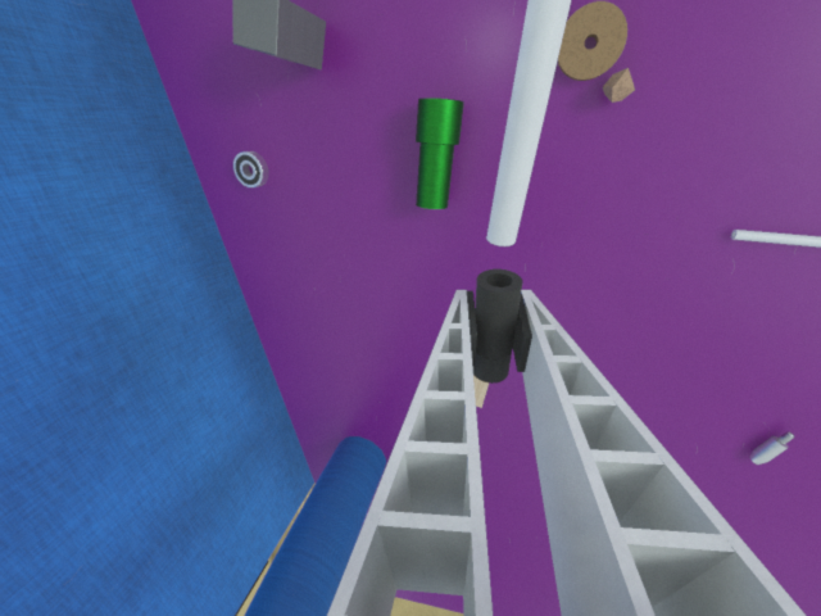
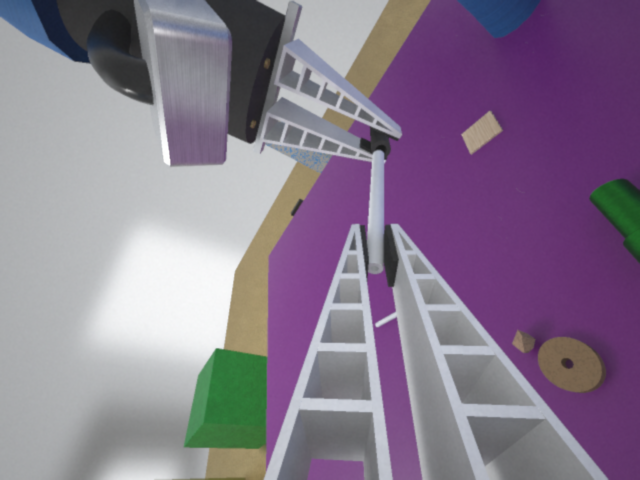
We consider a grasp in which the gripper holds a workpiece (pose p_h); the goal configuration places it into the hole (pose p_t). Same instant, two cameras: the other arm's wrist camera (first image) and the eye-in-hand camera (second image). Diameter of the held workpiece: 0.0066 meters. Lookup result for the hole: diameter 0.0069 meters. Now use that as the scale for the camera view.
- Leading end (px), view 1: (500, 239)
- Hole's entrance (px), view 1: (499, 280)
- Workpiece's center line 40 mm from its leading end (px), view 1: (545, 20)
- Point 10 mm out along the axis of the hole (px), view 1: (503, 245)
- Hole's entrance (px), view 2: (381, 150)
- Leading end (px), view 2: (378, 155)
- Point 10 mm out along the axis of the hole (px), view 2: (382, 157)
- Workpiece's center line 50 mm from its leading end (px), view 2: (376, 210)
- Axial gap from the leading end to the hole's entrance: 13.3 mm
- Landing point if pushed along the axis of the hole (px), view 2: (377, 146)
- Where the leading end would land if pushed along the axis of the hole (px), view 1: (496, 286)
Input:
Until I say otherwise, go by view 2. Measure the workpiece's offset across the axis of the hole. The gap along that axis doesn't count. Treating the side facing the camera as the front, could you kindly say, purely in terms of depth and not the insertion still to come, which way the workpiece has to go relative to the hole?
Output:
Toward the back
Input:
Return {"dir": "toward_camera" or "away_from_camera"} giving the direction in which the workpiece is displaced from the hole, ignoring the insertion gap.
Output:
{"dir": "toward_camera"}
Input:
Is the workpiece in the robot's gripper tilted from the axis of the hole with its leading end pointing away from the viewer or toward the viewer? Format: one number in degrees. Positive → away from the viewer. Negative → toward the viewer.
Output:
-3
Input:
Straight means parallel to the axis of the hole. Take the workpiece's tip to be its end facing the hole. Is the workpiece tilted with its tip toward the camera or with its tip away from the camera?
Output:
It's tilted 3° with its tip toward the camera.
